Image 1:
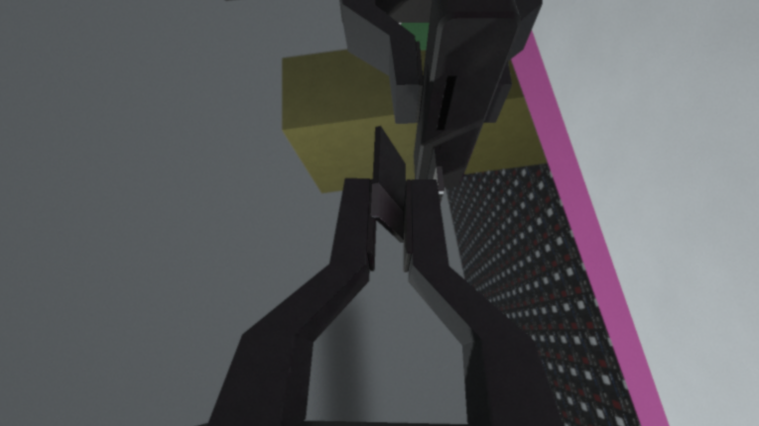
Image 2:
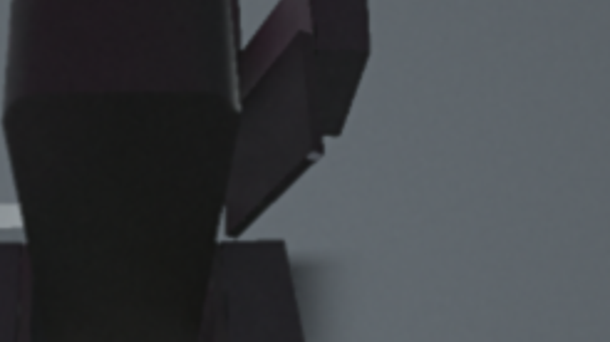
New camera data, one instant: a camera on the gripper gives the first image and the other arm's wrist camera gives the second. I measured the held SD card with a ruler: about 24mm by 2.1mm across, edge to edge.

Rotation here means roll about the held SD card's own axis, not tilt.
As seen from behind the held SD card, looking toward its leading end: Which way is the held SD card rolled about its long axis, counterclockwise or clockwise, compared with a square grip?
counterclockwise
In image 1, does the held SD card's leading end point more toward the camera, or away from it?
away
